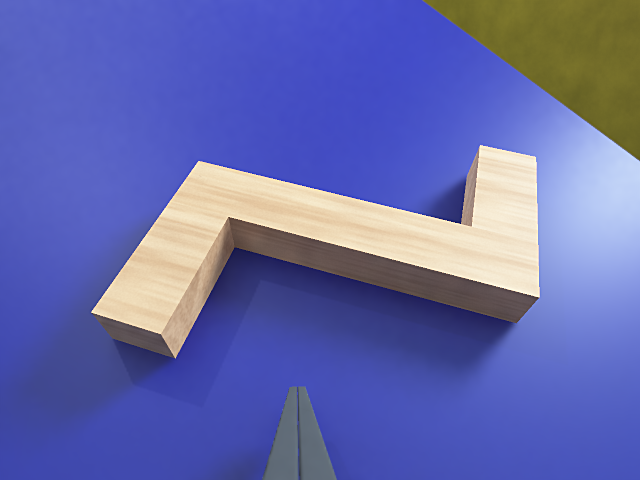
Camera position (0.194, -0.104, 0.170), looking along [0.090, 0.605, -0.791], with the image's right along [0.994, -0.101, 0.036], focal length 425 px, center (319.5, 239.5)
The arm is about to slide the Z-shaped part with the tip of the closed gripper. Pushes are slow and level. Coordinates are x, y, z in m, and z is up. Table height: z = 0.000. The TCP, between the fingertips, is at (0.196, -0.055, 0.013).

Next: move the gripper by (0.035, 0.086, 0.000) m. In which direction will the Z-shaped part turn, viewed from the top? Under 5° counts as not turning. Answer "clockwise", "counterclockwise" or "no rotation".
no rotation

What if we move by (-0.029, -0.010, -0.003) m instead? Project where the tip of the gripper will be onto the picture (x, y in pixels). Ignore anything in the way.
(216, 438)

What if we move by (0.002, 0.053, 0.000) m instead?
(293, 275)
